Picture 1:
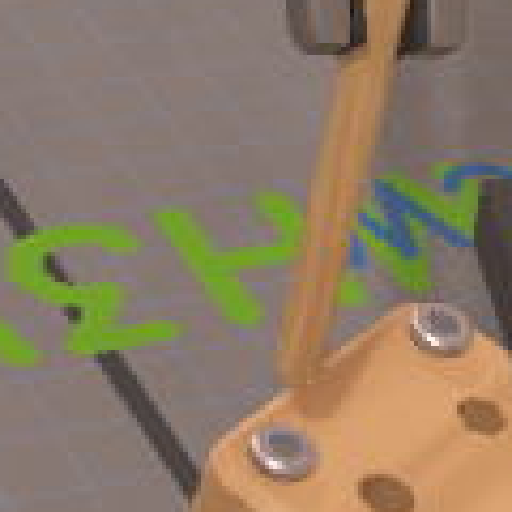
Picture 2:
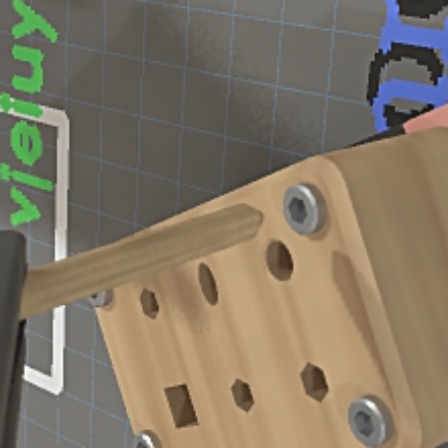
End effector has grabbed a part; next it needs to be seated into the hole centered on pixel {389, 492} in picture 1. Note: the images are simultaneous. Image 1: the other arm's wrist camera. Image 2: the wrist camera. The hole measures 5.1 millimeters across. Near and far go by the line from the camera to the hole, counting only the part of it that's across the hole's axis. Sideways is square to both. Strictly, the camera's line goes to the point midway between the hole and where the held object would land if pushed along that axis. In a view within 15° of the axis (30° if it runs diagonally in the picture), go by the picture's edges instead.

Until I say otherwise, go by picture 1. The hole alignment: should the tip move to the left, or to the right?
right
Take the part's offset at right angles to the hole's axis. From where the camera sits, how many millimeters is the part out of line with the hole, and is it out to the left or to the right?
11 mm, to the left
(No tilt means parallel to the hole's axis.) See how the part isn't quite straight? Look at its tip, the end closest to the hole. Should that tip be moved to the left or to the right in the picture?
Left
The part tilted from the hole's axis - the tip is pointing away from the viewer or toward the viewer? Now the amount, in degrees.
6° toward
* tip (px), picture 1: (293, 385)
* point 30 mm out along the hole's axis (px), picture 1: (499, 246)
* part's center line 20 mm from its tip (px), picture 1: (337, 193)
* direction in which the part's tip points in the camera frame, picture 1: [-0.12, 0.84, 0.53]
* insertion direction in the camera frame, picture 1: [-0.20, 0.75, 0.63]
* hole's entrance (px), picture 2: (276, 261)
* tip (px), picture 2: (259, 217)
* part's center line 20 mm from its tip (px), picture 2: (130, 259)
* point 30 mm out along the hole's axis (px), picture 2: (69, 324)
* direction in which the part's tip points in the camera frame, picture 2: [0.70, -0.26, 0.67]
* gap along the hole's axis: 8 mm
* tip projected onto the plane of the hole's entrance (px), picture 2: (315, 201)
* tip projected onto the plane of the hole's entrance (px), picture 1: (266, 451)
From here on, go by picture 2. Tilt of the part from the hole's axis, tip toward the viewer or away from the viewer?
away
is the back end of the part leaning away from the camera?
no
